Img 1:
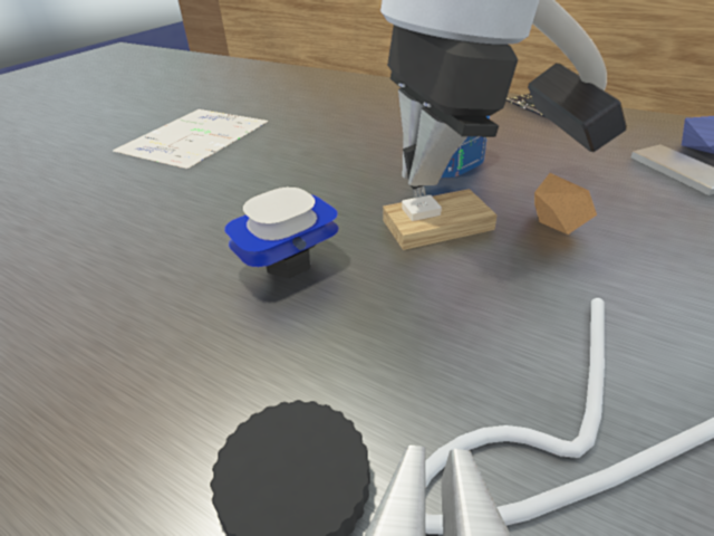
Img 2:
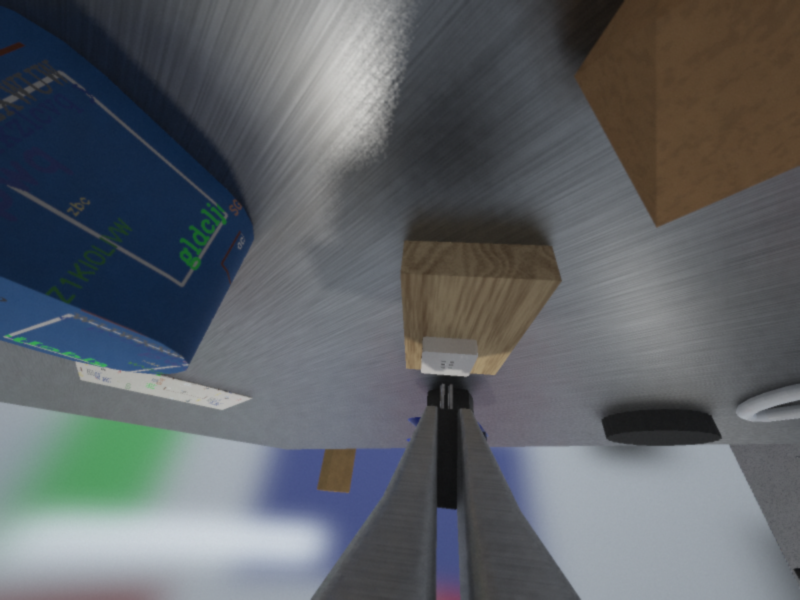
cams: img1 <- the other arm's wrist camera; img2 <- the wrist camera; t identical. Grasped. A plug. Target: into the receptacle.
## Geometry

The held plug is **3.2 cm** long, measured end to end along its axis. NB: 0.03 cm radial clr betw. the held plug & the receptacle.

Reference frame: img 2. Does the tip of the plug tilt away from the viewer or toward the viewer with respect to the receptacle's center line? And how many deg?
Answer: toward, 11°
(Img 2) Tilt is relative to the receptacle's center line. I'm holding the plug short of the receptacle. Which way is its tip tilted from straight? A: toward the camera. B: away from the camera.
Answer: A
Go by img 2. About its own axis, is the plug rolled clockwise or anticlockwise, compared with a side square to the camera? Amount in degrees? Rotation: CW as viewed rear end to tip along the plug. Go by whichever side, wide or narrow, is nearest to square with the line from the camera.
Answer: clockwise, 5°
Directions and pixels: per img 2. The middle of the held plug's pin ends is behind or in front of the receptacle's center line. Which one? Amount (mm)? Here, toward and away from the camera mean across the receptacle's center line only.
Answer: behind, 1.2 mm
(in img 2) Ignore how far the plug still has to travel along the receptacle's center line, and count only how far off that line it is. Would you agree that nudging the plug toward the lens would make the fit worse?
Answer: No
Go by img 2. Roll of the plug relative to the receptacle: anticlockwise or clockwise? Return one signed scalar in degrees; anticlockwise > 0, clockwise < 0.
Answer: 0
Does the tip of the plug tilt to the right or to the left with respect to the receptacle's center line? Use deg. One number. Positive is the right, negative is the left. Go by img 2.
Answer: +1
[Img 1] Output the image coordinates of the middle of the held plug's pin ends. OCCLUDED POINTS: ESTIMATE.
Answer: (420, 195)
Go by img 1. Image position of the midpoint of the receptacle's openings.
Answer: (421, 204)
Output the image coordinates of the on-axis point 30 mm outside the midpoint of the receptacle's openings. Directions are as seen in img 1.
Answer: (423, 158)
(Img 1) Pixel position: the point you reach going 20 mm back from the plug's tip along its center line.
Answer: (414, 166)
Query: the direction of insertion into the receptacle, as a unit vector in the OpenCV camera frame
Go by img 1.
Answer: [0.05, 0.79, 0.61]
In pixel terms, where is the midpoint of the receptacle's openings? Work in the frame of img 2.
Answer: (447, 364)
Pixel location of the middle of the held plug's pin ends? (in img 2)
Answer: (446, 385)
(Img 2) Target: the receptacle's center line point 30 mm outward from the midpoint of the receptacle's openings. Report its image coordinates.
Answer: (447, 469)
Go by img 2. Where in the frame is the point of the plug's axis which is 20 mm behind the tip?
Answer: (445, 454)
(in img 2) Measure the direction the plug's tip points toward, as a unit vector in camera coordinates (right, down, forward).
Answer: [0.08, -0.92, 0.37]
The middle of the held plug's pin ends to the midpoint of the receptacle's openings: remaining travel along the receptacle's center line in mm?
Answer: 6.3 mm
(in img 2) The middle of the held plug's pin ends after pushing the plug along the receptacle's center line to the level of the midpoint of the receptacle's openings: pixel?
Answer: (446, 366)
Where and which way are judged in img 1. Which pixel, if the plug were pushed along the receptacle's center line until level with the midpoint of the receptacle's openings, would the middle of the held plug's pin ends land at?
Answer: (419, 204)
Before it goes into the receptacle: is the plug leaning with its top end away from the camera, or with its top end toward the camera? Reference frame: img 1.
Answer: toward
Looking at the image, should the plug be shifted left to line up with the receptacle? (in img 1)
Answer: No
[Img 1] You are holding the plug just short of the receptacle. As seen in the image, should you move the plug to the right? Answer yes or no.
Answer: Yes
